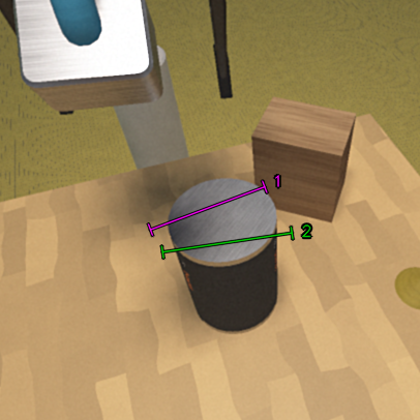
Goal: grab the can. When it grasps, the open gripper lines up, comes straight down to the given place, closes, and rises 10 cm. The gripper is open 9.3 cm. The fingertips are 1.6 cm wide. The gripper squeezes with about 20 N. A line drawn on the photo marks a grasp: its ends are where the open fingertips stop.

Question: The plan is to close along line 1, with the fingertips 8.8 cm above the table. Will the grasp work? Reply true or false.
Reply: false
